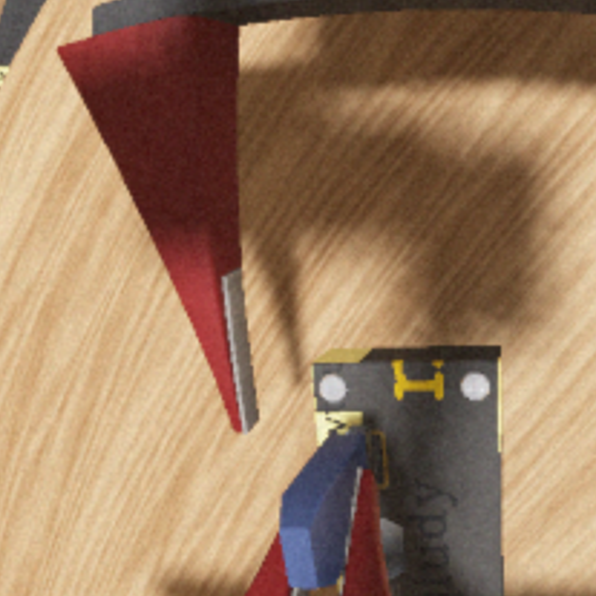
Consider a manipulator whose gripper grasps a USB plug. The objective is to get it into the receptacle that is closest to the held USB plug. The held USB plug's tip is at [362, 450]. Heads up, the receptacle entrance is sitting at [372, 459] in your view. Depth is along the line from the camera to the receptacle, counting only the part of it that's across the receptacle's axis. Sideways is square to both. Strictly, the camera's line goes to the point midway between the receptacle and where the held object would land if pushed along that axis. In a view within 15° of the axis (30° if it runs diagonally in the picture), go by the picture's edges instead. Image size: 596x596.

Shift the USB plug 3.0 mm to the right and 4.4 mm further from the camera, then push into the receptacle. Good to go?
Yes. It's already straight, so go ahead.

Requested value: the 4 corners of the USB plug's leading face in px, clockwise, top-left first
[350, 424], [370, 424], [374, 475], [355, 475]

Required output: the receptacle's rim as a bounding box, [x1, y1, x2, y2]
[359, 434, 385, 484]

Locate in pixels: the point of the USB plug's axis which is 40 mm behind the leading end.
[312, 535]

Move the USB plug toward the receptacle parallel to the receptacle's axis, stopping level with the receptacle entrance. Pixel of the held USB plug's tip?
[369, 438]

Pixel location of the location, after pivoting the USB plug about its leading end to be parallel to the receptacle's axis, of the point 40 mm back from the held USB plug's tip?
[312, 535]
